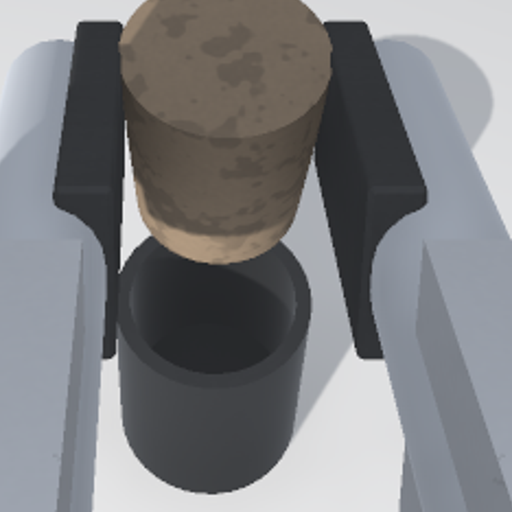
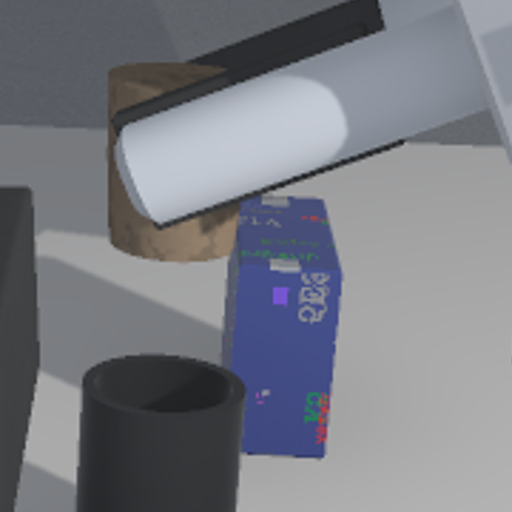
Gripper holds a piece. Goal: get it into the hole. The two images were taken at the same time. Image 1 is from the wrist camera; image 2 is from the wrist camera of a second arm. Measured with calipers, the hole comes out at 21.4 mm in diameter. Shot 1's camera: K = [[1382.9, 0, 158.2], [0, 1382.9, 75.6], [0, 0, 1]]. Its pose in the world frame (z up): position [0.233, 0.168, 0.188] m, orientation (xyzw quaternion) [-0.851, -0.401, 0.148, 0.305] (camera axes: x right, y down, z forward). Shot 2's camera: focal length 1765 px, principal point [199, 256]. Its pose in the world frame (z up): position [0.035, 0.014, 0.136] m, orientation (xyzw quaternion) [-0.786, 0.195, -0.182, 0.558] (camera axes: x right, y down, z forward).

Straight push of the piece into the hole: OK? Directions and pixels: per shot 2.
Yes. It's lined up and straight, so guide it straight in.
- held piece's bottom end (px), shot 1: [217, 194]
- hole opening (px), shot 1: [213, 298]
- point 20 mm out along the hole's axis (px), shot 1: [216, 211]
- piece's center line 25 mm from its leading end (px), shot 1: [225, 54]
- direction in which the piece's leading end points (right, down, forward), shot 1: [0.00, 0.64, 0.77]
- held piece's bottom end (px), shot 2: [171, 242]
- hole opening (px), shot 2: [164, 384]
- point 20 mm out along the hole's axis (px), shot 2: [172, 262]
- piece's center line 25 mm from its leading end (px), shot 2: [182, 80]
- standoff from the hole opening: 23.1 mm
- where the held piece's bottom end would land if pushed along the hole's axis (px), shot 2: [162, 384]
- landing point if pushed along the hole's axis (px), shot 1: [213, 296]
